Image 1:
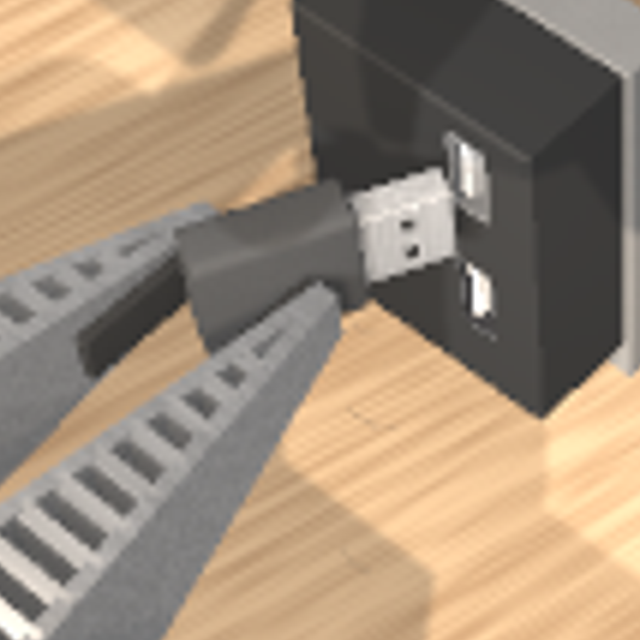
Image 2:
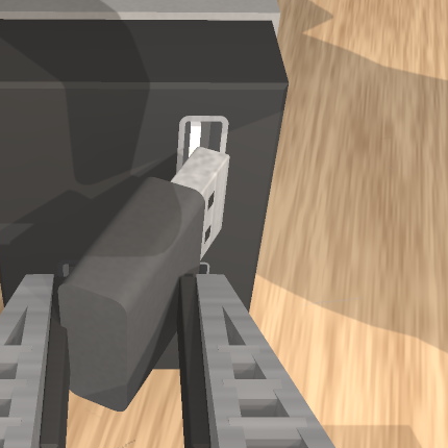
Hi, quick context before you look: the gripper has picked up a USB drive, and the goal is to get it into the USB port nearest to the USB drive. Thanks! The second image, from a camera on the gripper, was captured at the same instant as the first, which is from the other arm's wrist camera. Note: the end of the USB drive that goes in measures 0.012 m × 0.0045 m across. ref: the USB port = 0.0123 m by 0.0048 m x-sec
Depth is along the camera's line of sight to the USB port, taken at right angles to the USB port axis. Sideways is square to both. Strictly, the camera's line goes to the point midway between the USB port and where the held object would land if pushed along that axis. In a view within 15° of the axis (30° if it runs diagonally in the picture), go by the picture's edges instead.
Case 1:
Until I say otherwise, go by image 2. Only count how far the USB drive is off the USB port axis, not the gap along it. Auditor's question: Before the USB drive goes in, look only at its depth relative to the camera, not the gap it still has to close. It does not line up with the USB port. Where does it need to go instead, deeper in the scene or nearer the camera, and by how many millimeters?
Nearer the camera, 1.2 mm
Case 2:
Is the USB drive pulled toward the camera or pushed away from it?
pushed
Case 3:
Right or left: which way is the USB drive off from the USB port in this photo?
It's off to the right.
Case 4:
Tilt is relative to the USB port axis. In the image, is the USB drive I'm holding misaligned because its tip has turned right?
Yes
